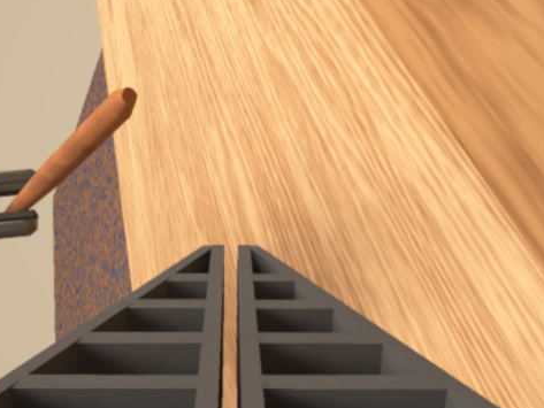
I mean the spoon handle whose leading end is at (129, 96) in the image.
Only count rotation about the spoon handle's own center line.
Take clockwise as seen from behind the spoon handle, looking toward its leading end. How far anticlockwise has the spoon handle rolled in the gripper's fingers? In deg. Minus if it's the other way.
20

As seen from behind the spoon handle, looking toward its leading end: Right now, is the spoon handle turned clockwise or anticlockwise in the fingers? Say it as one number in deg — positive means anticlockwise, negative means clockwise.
20

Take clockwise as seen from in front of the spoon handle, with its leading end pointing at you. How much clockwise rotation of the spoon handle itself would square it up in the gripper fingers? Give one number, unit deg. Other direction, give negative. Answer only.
-20

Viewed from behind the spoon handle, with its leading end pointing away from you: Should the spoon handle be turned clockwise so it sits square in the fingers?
yes
